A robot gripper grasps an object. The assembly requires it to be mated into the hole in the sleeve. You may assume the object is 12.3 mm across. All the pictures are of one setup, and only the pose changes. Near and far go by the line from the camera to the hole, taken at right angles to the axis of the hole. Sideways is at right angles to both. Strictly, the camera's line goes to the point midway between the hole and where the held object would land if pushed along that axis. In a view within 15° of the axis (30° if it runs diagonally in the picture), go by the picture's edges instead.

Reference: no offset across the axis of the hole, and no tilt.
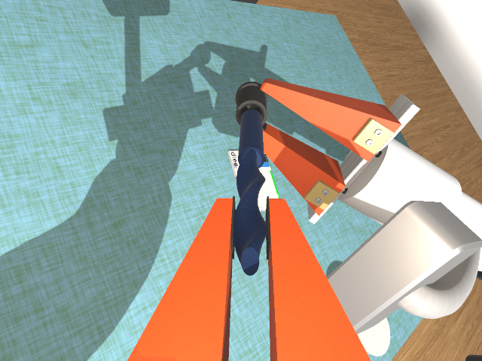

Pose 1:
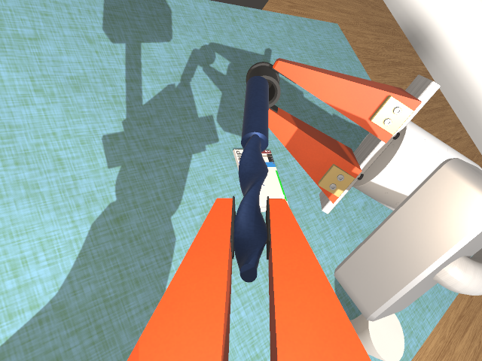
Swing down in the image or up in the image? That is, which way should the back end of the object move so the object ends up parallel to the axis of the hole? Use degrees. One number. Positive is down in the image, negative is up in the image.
-16.4

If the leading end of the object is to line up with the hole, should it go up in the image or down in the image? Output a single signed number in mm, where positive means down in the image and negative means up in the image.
5.7
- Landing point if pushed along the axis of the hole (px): (257, 82)

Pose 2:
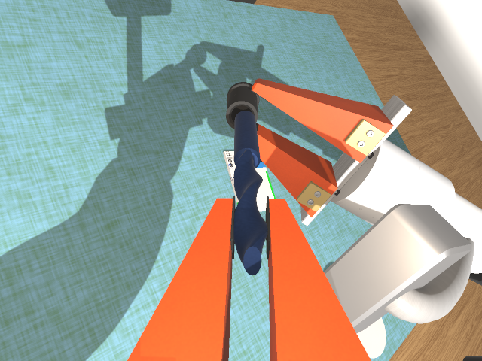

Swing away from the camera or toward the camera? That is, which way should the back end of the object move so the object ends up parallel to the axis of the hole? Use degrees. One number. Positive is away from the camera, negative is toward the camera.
0.7

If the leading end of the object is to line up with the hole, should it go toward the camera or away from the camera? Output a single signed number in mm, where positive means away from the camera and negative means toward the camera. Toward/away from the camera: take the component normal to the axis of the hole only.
-1.1
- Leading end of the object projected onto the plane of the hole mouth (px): (245, 118)

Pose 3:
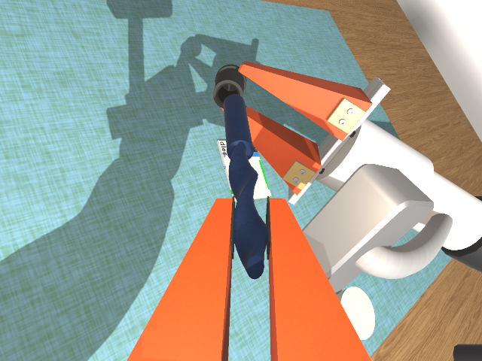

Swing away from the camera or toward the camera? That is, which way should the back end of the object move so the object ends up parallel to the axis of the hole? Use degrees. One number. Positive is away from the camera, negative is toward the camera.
-5.2

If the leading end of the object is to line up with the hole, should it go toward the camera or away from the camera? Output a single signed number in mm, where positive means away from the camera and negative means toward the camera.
2.4
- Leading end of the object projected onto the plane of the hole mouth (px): (235, 92)

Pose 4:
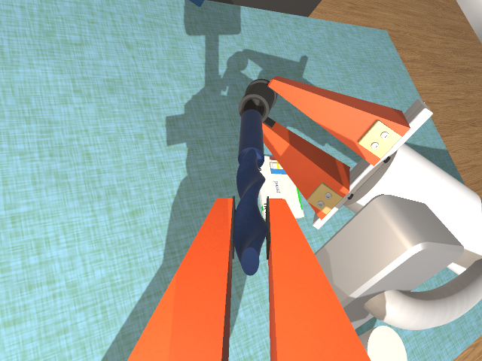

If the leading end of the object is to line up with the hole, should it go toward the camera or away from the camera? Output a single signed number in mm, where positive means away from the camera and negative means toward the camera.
-2.4
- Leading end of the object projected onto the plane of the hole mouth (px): (253, 114)
